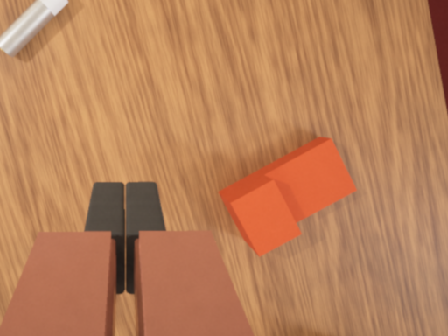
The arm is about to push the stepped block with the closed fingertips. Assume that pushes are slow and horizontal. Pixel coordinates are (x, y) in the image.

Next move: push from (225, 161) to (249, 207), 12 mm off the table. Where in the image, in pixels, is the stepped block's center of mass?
(279, 197)

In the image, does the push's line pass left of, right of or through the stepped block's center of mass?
Left of it

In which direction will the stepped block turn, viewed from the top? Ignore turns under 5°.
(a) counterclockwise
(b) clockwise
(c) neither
a
